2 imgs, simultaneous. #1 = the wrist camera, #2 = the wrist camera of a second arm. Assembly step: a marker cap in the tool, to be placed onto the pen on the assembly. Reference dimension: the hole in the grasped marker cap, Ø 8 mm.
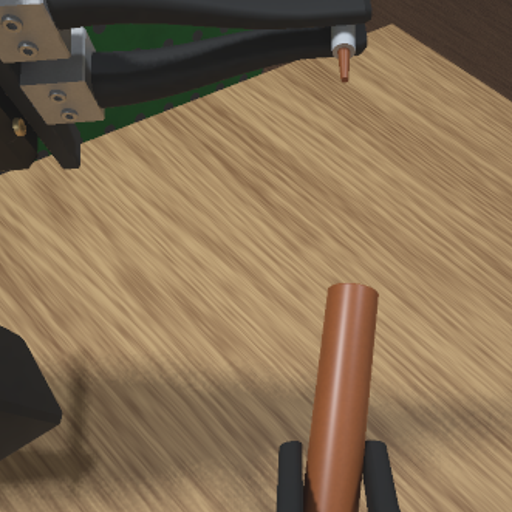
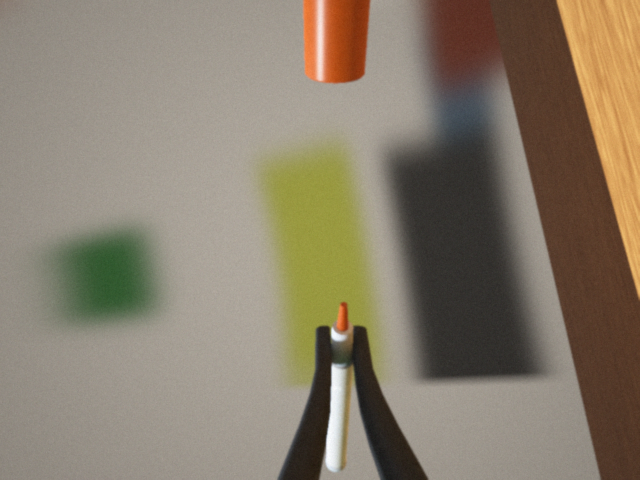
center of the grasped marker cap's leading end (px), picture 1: (353,291)
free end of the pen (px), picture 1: (344,79)
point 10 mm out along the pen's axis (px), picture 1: (345,112)
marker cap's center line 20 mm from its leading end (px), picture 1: (343,381)
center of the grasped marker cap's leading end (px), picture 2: (334,74)
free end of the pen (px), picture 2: (343,304)
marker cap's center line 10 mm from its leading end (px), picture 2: (336,12)
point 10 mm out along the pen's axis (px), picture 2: (345,276)
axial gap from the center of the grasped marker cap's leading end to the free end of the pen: 58.9 mm
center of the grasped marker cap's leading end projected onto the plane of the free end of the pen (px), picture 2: (330,304)
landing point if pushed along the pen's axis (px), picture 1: (345,69)
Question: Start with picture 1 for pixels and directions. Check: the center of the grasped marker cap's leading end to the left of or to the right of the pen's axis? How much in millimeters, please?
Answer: 0.3 mm right
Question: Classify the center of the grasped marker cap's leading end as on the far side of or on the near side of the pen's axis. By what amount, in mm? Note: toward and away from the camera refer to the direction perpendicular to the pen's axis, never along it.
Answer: 3.8 mm to the near side
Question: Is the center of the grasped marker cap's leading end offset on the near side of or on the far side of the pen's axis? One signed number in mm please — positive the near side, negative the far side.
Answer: 3.8
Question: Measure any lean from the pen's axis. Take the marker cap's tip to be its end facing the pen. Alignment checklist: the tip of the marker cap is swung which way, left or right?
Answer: right
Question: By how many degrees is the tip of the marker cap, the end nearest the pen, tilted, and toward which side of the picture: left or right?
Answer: 8° to the right
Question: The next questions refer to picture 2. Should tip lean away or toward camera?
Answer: toward
